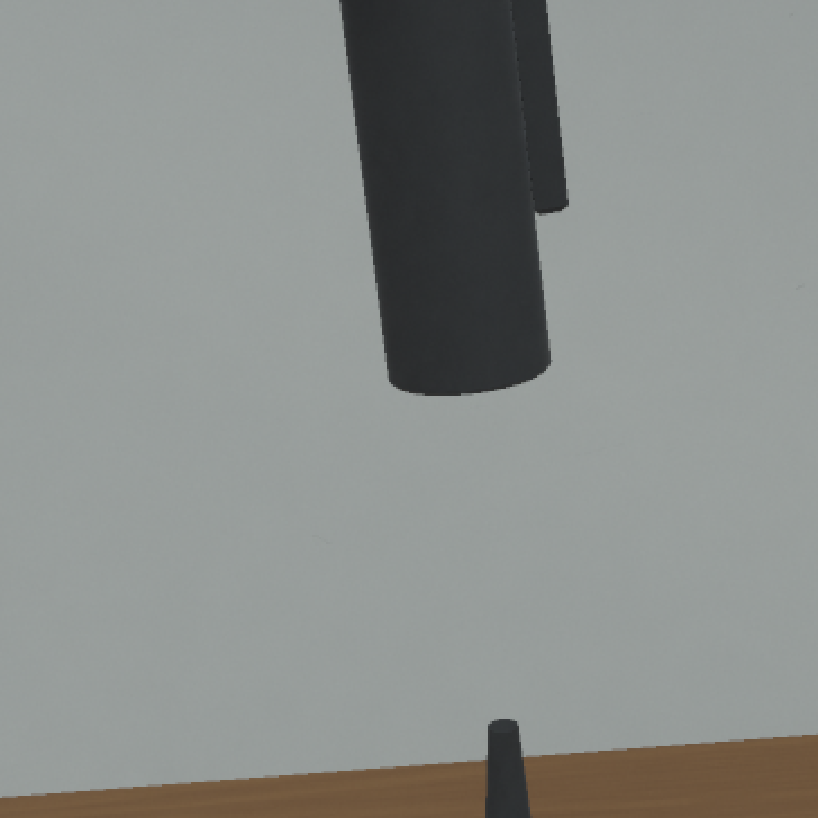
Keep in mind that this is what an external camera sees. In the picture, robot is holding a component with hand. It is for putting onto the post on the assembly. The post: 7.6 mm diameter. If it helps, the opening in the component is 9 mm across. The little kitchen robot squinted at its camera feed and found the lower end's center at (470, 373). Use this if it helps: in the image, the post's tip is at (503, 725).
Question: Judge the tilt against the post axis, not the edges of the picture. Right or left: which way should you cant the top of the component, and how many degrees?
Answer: Right, 4 degrees

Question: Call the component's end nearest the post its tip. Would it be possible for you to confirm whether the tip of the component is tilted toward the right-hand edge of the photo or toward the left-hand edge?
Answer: It is tilted toward the right-hand edge.

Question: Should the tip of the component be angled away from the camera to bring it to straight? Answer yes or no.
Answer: yes

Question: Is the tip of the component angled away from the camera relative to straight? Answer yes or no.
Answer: no

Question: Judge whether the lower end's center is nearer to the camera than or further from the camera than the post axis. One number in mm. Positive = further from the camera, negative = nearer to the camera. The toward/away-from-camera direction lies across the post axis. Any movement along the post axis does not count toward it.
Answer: -4.4

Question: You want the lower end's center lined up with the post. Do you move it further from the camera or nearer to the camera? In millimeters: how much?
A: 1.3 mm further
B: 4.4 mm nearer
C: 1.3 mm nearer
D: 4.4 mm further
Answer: D

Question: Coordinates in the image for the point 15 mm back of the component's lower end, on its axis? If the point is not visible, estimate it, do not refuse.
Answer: (444, 164)

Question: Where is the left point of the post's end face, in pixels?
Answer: (487, 726)

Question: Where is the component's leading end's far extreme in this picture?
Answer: (469, 352)

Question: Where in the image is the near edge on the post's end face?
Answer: (503, 732)

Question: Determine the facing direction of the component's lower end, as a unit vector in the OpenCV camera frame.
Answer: [0.08, 0.94, 0.33]

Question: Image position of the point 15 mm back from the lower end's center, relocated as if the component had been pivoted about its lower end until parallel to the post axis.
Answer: (458, 168)

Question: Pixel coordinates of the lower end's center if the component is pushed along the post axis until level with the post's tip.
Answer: (491, 753)
